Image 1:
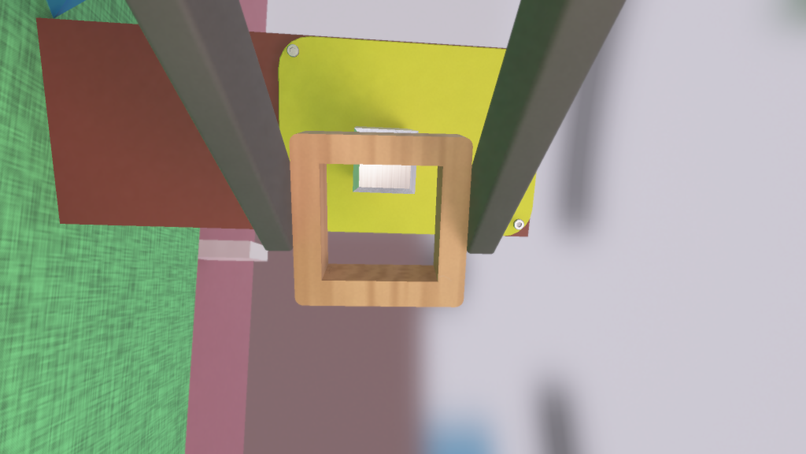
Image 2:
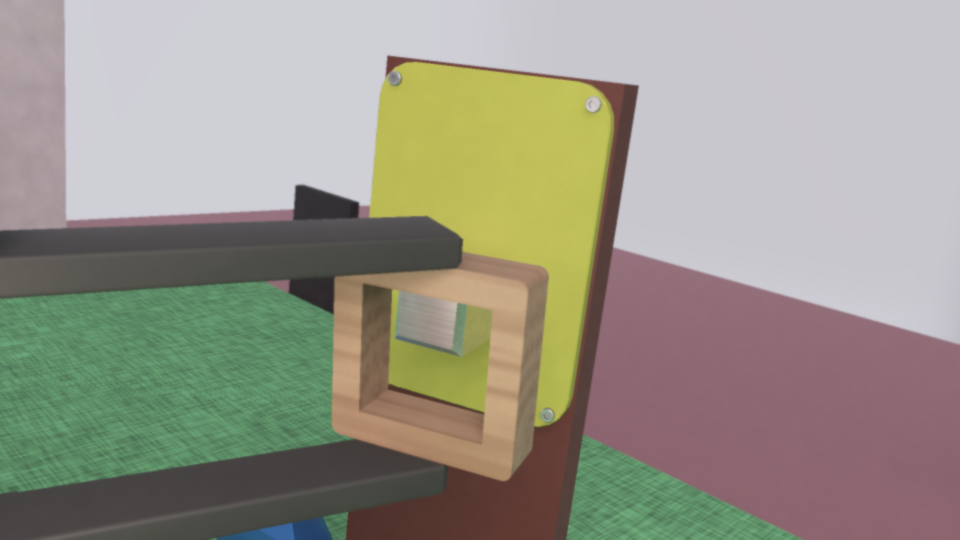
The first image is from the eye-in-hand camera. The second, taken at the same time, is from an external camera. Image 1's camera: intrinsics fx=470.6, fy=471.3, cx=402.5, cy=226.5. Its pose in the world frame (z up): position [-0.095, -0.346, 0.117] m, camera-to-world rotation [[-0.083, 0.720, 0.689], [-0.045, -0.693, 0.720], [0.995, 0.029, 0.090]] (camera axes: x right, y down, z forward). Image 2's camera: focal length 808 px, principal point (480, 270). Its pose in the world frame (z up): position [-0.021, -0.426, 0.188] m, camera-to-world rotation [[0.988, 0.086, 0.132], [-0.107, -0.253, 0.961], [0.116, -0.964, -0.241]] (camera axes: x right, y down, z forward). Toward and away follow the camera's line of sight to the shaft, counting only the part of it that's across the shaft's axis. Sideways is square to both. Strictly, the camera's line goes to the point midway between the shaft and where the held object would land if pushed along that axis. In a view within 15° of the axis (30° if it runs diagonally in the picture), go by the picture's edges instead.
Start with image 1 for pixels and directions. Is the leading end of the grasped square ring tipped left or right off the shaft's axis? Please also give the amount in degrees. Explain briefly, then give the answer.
Leading end at (381, 213)
10 mm back along its center line: (380, 221)
If it were straight, that would be at (382, 220)
The difference has a component of 2.0 px left
At about 3.63 px/mm, that's 2.0 / 3.63 = 0.6 mm
Its rear end leans asin(0.6 / 10) = 3° that way, so its leading end points right
=> Right, 3°
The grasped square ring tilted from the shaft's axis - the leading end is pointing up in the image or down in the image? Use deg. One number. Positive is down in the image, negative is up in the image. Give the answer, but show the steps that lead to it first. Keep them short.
Leading end at (381, 213)
10 mm back along its center line: (380, 221)
If it were straight, that would be at (382, 220)
The difference has a component of 0.9 px down in the image
At about 3.55 px/mm, that's 0.9 / 3.55 = 0.3 mm
Its rear end leans asin(0.3 / 10) = 2° that way, so its leading end points up in the image
=> -2
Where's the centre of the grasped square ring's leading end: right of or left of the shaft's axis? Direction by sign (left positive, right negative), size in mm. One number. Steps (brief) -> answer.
Leading end at (381, 213), shaft at (385, 162)
Gap along the axis ≈ 14.3 mm
Pushed straight on, it lands at (379, 204)
Its miss has a component of 5.9 px left
Scale that way ≈ 3.1 px/mm
Offset = 5.9 / 3.1 = 1.9 mm
=> 1.9
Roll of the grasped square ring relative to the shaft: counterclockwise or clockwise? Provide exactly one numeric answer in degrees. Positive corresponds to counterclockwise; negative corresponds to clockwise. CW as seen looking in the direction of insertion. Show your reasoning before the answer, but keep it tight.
Across its leading end, its midline runs from (301, 211) to (460, 214)
Matched to the shaft, that would run from (301, 209) to (460, 216)
So it's rolled about 2° counterclockwise
=> 2
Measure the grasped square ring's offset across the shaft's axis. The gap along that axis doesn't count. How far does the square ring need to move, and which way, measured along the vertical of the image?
13.6 mm toward the top
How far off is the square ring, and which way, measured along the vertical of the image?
13.6 mm toward the bottom
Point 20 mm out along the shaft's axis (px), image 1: (388, 168)
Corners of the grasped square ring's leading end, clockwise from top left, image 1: (299, 130), (465, 134), (456, 288), (304, 286)
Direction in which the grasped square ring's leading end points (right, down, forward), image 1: [-0.03, -0.25, 0.97]
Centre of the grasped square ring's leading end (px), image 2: (448, 343)
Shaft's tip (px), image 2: (427, 313)
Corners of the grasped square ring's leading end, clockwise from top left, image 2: (367, 234), (550, 267), (531, 455), (361, 409)
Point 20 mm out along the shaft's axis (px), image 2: (388, 331)
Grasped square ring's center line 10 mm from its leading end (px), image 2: (430, 357)
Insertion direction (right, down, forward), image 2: [0.41, -0.17, 0.89]
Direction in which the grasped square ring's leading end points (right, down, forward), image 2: [0.39, -0.23, 0.89]
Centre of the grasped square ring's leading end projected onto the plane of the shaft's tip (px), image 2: (473, 329)
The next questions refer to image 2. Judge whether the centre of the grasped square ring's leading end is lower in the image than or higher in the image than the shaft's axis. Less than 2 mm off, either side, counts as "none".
Lower
